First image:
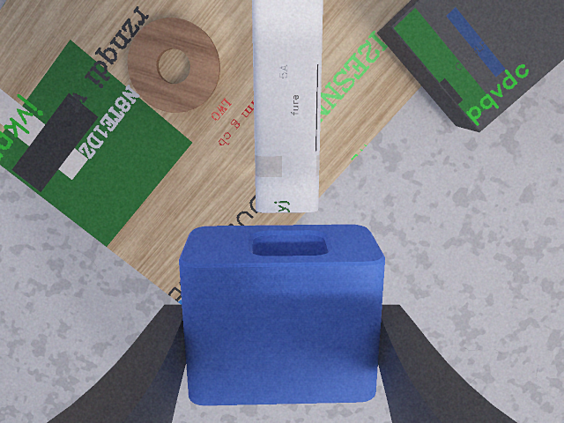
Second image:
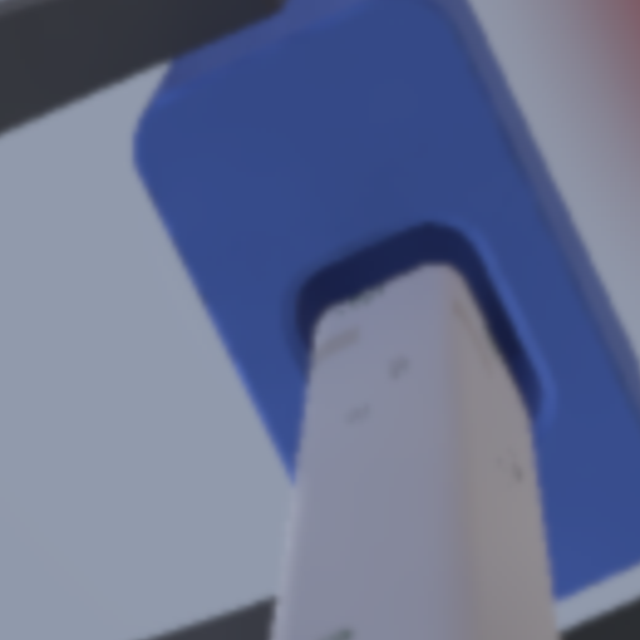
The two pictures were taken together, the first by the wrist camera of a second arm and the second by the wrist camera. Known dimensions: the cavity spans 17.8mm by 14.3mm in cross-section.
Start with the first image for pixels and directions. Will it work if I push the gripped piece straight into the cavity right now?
Yes. It's lined up and straight, so push it straight in.
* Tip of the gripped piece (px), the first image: [286, 205]
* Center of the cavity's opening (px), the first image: [289, 242]
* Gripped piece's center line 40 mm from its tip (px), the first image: [286, 24]
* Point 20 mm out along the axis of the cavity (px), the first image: [289, 160]
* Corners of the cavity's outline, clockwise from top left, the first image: [253, 232], [323, 231], [330, 253], [251, 254]
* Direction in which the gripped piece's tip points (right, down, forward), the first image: [0.00, 0.95, 0.31]
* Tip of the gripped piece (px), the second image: [423, 379]
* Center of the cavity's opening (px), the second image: [419, 358]
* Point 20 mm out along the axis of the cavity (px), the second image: [418, 437]
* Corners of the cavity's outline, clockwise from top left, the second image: [275, 291], [456, 207], [560, 425], [382, 506]
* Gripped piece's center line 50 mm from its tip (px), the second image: [424, 634]
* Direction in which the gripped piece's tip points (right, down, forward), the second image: [-0.03, -0.18, 0.98]
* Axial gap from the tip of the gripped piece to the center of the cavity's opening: 9.0 mm
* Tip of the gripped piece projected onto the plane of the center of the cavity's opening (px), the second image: [423, 346]
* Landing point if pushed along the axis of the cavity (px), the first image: [286, 241]
